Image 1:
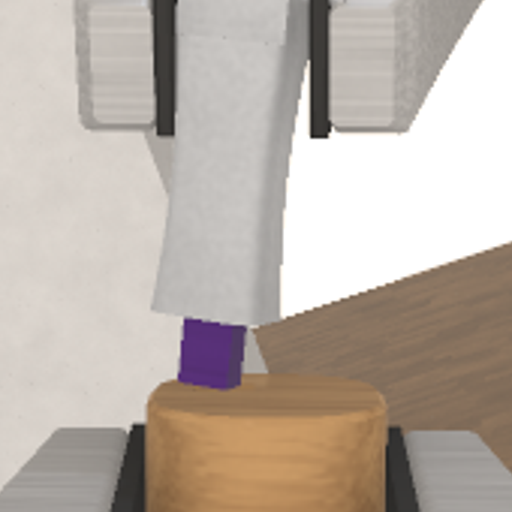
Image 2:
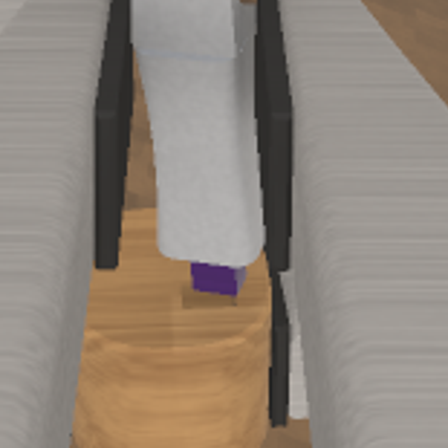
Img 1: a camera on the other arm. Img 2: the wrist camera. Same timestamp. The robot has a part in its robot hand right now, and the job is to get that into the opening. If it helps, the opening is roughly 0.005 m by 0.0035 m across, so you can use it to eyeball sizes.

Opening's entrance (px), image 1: (224, 386)
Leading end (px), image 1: (209, 384)
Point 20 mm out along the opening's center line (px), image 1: (225, 141)
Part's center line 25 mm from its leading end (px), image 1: (240, 76)
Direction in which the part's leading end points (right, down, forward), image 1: [-0.10, 0.98, 0.18]
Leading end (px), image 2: (220, 284)
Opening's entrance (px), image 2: (208, 295)
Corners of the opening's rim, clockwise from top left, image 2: (180, 284), (233, 282), (236, 306), (182, 308)
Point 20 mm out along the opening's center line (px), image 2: (210, 118)
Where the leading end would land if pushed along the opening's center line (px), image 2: (220, 287)
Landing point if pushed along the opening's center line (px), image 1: (209, 388)

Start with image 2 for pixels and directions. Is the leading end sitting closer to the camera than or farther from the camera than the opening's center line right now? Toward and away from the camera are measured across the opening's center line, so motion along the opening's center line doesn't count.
Farther

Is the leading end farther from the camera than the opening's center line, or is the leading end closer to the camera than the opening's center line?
Farther

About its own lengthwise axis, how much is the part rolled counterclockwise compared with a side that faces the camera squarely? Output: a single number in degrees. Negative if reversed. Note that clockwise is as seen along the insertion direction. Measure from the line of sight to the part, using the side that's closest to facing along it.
-21

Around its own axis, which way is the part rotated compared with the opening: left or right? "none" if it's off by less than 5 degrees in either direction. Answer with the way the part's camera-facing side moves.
Left

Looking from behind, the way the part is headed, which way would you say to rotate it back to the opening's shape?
Counterclockwise.

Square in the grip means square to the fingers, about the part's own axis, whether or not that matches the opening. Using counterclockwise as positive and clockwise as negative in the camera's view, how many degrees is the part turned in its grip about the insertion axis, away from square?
-18°

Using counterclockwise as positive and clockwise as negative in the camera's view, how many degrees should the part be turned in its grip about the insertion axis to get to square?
+18°

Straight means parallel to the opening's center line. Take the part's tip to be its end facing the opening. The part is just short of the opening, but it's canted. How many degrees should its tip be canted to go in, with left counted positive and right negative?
+5°

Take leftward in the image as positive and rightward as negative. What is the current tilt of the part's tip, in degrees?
-5°

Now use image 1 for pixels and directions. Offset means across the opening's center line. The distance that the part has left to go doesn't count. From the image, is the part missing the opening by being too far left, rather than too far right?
Yes

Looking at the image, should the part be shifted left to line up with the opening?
No
